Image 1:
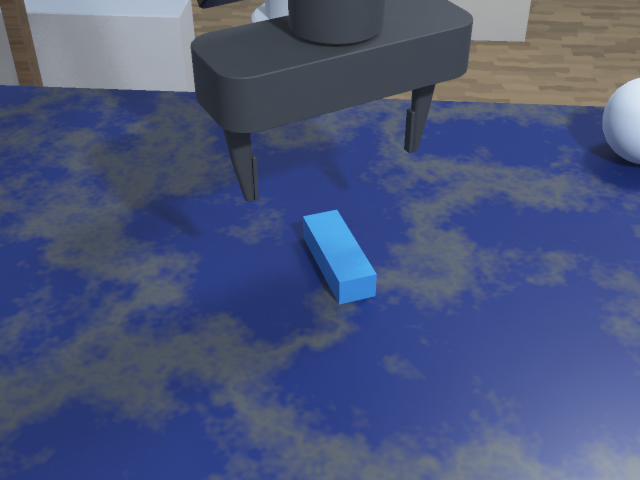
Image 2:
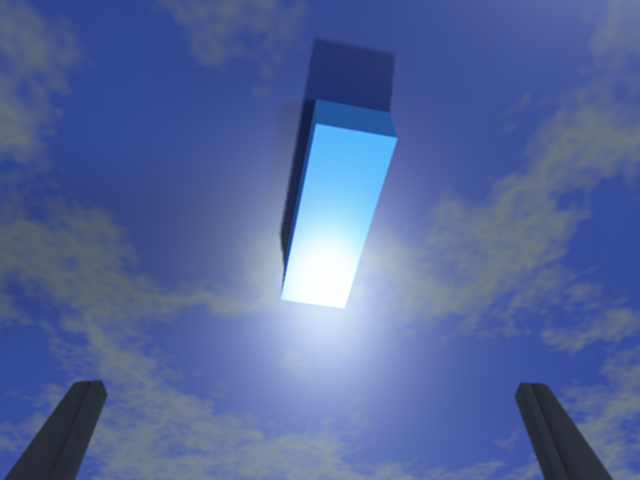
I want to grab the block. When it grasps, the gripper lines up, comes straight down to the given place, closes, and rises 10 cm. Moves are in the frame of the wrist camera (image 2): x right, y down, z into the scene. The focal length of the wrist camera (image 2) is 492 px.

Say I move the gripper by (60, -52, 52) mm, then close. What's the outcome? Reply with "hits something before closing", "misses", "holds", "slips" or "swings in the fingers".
hits something before closing
